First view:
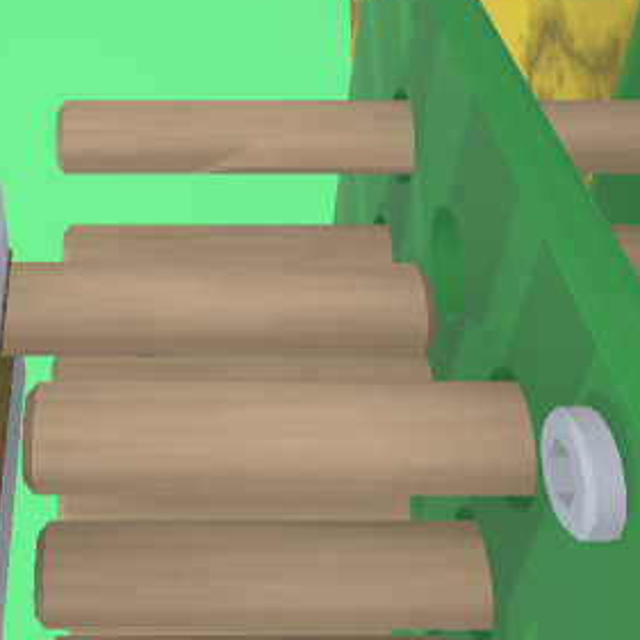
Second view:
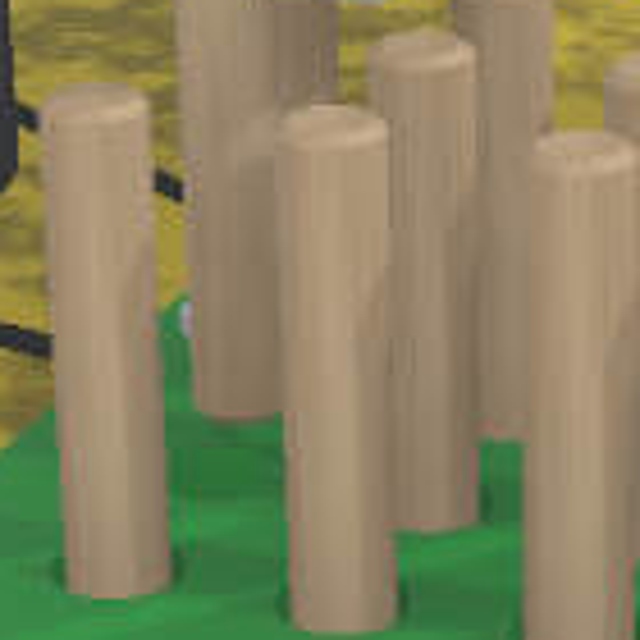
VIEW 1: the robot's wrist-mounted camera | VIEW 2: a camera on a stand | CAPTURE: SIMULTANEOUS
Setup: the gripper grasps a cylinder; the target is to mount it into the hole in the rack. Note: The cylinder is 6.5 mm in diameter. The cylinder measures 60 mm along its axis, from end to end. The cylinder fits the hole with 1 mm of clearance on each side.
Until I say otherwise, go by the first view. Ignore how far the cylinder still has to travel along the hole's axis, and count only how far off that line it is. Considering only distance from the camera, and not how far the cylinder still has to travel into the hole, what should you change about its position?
Move it farther from the camera
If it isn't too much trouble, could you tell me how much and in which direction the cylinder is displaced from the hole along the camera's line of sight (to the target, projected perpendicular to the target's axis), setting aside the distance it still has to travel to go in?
3.0 mm toward the camera
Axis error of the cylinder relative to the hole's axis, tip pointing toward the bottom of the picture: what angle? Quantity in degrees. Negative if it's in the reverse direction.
0
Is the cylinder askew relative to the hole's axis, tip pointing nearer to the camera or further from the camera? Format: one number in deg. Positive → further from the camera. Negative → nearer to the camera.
0
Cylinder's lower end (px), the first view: (425, 310)
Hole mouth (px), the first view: (446, 261)
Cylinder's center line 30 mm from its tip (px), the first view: (10, 308)
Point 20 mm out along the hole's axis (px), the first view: (183, 261)
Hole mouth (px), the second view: (214, 473)
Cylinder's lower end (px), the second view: (242, 409)
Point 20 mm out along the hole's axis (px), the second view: (201, 183)
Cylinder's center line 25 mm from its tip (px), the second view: (227, 45)
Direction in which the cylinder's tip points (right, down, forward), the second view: [0.03, 0.92, 0.39]
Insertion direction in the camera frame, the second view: [0.03, 0.92, 0.38]
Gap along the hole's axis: 2.7 mm
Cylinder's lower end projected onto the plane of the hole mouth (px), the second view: (244, 446)
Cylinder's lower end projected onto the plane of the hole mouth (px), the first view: (462, 310)
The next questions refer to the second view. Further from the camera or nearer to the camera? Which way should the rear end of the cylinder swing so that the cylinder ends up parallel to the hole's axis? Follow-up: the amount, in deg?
0°
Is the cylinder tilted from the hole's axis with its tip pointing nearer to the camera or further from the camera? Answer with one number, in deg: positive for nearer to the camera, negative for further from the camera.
0
